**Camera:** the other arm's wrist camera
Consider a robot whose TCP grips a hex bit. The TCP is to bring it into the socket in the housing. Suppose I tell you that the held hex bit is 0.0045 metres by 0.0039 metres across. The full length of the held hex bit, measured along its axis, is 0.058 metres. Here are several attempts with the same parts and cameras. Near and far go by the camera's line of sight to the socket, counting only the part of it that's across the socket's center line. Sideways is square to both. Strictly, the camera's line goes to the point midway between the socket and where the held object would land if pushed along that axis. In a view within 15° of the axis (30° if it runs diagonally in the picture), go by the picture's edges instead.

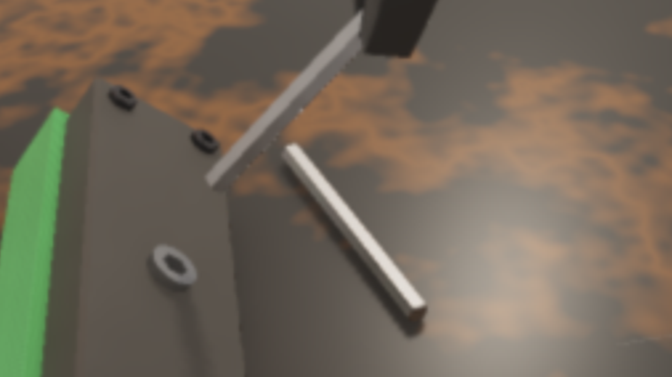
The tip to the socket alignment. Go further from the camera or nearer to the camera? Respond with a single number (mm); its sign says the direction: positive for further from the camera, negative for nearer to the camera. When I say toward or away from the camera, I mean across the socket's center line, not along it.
-8.8

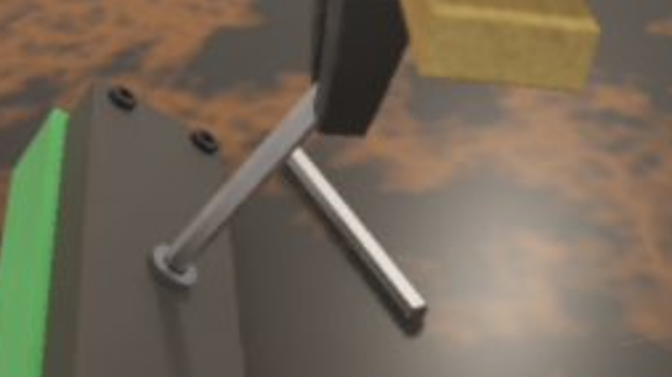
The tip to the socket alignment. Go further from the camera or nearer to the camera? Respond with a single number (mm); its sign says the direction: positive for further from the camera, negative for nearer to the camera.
2.1

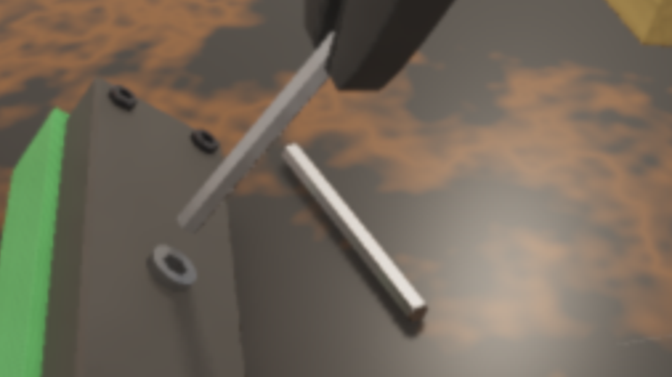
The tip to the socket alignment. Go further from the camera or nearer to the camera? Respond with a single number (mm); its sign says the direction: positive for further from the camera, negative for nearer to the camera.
-7.4

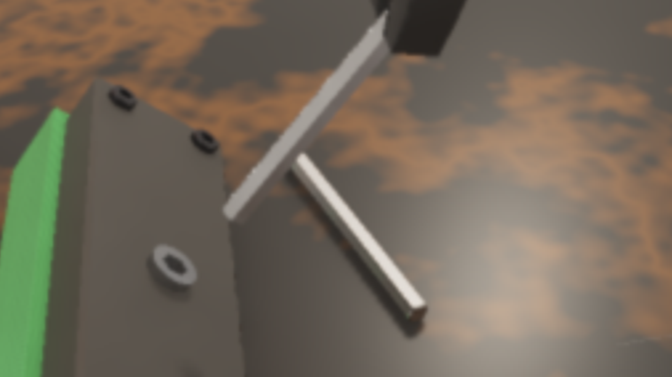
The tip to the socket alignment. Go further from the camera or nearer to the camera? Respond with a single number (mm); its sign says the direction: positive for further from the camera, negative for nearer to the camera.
2.6

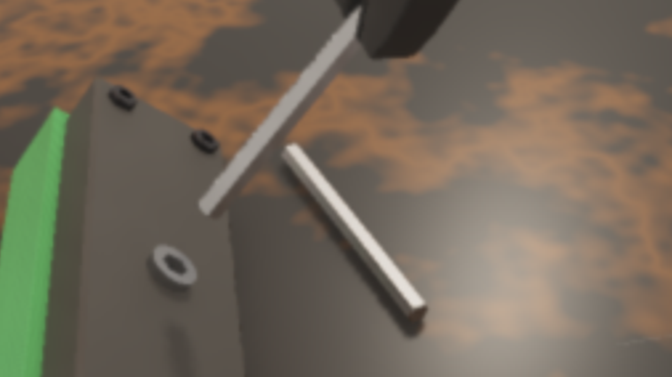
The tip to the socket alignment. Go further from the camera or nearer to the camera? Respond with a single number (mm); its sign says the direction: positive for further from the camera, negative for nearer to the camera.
-0.3

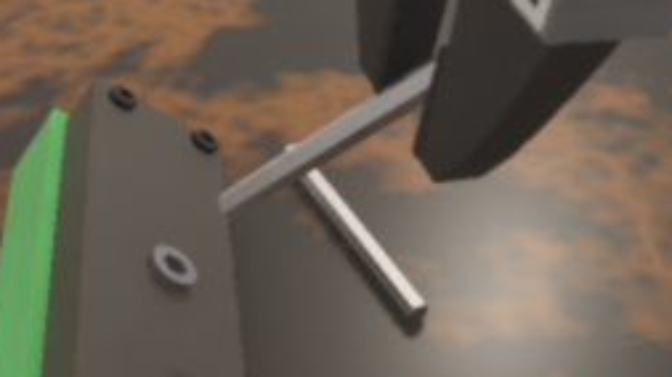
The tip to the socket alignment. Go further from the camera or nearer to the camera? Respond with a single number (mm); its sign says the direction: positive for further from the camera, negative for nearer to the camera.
3.5

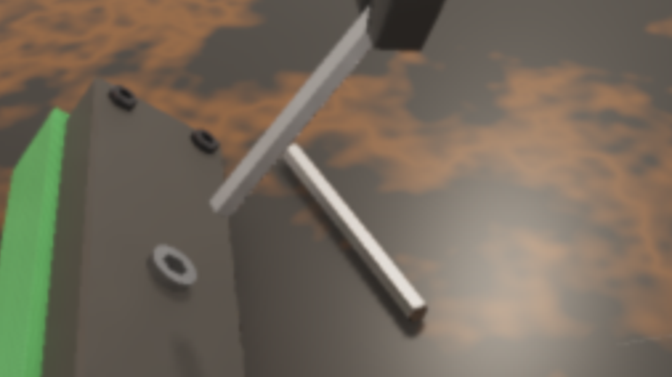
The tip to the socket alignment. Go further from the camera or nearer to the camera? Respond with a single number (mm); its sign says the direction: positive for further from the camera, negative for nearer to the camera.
0.0

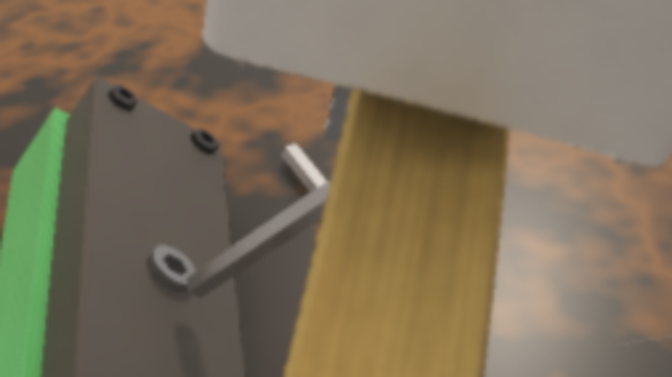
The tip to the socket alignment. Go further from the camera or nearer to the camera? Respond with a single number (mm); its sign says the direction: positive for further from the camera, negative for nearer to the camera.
5.4
